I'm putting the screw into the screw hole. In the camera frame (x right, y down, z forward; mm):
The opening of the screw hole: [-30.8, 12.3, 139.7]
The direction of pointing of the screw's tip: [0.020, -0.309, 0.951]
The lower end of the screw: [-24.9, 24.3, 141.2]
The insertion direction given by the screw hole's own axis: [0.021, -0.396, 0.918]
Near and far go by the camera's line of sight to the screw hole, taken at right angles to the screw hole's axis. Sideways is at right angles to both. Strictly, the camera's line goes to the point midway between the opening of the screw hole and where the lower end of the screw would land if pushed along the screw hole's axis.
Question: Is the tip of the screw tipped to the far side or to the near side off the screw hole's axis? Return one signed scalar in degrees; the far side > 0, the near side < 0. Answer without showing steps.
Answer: 5.0

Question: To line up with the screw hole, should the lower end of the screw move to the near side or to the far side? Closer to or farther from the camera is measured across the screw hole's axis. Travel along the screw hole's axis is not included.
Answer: Near side

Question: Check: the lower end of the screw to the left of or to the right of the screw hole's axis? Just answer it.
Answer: Right

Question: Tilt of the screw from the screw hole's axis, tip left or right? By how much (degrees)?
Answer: 2.0° right
